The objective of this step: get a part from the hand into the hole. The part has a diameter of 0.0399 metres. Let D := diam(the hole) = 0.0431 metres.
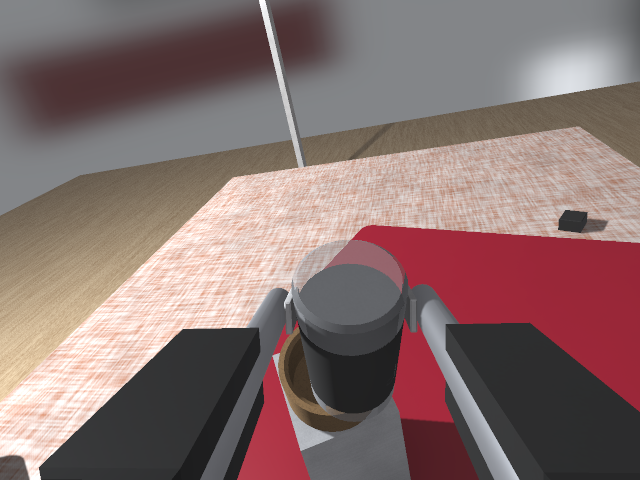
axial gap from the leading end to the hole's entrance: 3.9 mm
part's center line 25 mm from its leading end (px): (351, 356)
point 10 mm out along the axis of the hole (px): (328, 353)
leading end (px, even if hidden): (352, 380)

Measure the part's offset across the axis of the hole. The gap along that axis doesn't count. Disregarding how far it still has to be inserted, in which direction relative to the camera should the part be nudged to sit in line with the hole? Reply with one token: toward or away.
away

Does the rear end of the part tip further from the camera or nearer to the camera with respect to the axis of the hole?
further

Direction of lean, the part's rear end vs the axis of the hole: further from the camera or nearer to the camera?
further
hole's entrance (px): (329, 361)
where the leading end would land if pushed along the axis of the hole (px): (352, 383)
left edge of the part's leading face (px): (315, 383)
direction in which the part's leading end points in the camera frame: [0.08, 0.68, 0.73]
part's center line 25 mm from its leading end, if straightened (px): (351, 358)
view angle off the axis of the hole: 23.8°
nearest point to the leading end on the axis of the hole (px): (328, 358)
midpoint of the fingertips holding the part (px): (349, 299)
